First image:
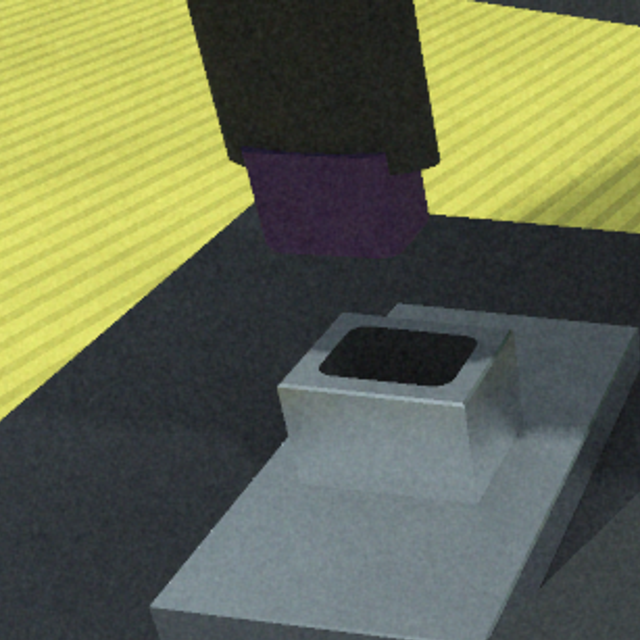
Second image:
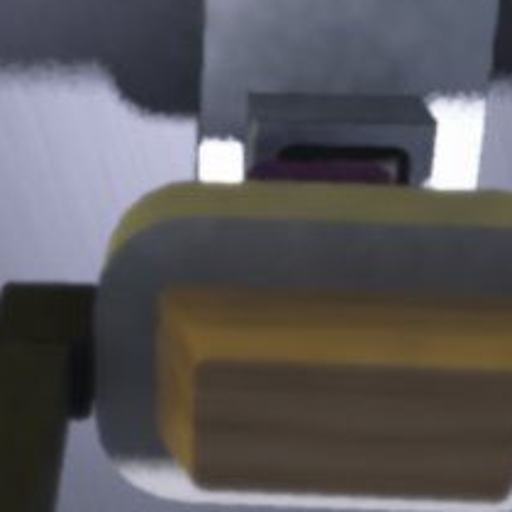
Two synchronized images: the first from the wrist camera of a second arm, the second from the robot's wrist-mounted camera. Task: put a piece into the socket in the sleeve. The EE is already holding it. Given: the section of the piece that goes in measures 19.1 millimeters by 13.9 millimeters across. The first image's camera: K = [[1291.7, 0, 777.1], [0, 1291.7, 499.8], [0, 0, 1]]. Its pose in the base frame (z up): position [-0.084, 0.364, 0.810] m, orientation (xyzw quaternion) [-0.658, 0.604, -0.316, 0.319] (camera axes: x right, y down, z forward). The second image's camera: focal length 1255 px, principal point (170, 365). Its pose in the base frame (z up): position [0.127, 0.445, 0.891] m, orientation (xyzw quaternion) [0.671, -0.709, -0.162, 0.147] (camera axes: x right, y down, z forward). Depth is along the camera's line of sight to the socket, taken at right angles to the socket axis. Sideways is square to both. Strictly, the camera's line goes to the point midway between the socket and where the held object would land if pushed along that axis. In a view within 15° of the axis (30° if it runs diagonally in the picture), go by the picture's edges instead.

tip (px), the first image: (350, 234)
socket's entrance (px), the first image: (399, 355)
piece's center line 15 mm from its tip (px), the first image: (326, 126)
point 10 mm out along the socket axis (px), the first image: (388, 291)
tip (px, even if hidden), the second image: (316, 212)
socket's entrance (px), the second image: (341, 193)
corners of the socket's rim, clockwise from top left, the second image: (276, 143), (413, 146), (403, 241), (271, 238)
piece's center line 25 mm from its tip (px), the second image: (328, 279)
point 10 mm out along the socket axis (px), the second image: (349, 214)
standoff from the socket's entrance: 17 mm
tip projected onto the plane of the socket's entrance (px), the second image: (304, 175)
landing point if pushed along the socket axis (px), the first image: (370, 342)

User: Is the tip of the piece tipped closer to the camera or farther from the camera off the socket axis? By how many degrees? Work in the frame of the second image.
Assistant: 1° farther

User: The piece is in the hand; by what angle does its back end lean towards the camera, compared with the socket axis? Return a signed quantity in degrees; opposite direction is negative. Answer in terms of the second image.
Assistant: 1

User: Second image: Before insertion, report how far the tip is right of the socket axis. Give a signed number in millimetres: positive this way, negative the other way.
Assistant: -4

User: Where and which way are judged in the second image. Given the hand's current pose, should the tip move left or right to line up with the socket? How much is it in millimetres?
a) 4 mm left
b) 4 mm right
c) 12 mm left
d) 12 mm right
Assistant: b

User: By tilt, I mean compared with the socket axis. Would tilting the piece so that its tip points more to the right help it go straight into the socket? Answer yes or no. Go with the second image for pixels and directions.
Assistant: no

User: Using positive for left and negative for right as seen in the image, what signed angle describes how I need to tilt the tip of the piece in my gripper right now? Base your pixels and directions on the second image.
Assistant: 2°

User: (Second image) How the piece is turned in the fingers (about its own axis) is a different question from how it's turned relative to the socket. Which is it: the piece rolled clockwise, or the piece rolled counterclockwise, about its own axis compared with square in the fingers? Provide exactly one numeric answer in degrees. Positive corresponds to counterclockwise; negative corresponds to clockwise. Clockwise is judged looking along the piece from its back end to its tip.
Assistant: 0

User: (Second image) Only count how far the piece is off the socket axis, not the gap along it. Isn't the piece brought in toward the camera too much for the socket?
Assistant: Yes
